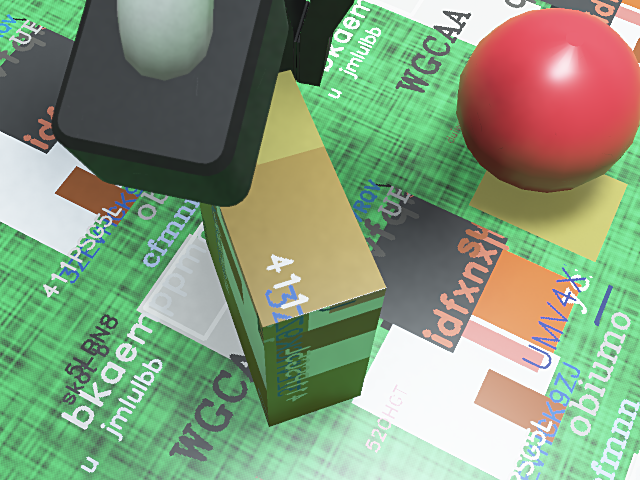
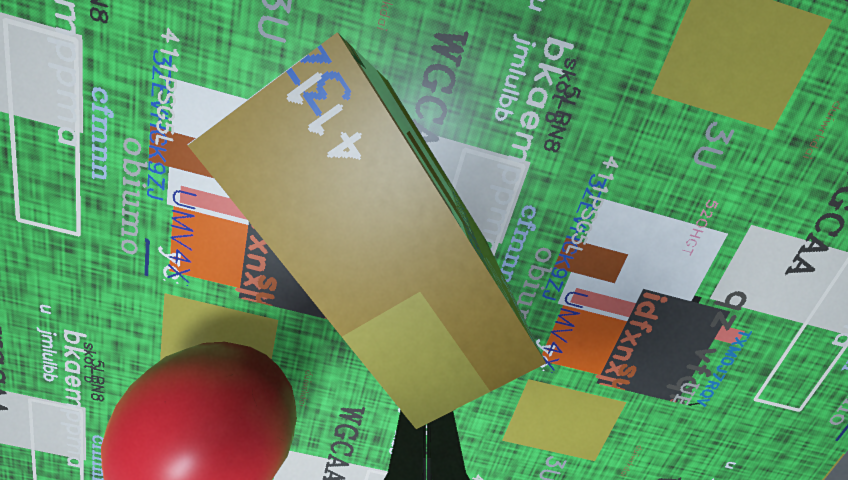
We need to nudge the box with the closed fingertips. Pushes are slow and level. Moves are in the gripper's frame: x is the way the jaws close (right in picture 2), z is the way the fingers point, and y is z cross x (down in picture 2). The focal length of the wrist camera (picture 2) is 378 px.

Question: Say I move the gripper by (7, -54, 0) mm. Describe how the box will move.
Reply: It slides, and turns counterclockwise by about 15° (seen from above).

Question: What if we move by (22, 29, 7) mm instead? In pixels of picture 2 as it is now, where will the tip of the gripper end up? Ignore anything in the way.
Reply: (487, 476)

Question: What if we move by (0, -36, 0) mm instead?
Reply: (426, 328)
